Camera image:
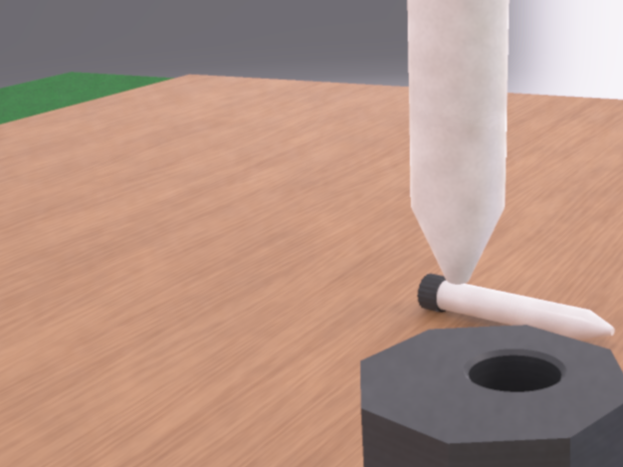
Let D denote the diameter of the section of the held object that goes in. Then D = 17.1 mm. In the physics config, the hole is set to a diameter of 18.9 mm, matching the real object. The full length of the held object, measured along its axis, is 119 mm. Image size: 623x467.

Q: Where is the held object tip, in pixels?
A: (457, 279)

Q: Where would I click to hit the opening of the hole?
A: (514, 369)

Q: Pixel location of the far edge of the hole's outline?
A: (513, 350)

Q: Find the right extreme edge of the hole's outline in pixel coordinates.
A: (561, 369)

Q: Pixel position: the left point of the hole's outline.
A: (468, 369)

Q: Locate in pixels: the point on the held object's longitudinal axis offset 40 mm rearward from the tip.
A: (457, 74)

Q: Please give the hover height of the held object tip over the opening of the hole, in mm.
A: 23.9 mm

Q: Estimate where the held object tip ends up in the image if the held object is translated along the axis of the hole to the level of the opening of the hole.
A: (460, 395)

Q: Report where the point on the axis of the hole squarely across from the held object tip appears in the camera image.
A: (513, 258)

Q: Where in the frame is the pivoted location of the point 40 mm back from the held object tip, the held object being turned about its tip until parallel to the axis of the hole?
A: (453, 68)

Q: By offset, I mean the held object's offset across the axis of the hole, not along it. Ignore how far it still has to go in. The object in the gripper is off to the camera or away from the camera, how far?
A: To the camera, 11.9 mm.

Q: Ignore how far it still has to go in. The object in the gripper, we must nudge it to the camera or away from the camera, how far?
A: Away from the camera, 11.9 mm.

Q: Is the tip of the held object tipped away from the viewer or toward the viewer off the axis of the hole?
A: Away
